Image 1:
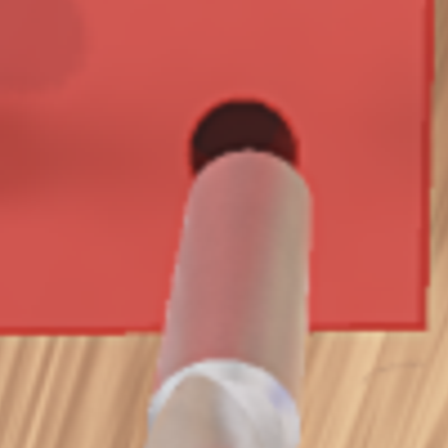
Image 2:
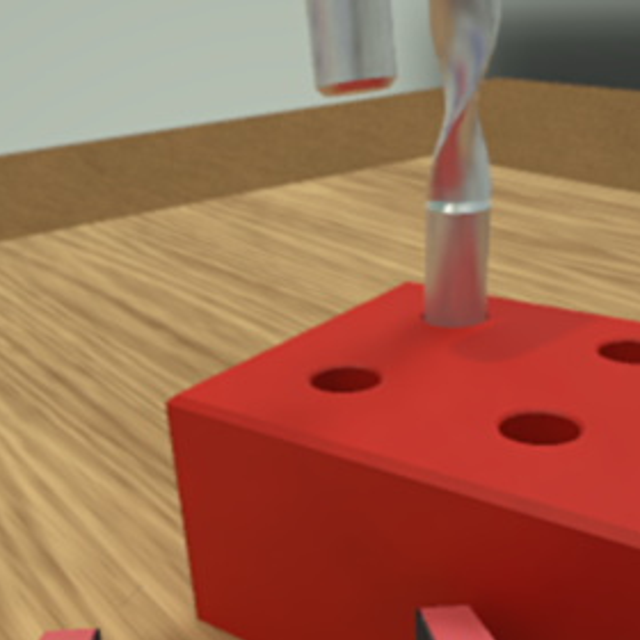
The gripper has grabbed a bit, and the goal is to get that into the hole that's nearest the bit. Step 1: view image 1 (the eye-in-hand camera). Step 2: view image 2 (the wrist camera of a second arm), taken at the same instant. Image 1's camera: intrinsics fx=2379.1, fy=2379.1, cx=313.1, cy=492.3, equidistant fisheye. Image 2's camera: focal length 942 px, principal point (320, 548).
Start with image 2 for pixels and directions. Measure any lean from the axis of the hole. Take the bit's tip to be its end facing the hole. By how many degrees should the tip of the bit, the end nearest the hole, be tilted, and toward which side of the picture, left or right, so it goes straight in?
4.7° to the left

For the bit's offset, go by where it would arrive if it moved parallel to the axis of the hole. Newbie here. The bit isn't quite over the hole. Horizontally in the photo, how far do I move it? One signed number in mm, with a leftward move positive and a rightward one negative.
+3 mm

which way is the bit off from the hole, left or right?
right

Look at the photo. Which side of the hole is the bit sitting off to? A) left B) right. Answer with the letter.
B

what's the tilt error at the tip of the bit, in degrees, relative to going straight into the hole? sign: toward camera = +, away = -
+10.5°

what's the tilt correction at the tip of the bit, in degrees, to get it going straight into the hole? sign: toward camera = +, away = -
-10.5°

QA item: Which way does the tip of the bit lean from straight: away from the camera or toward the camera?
The tip leans 10.5° toward the camera.
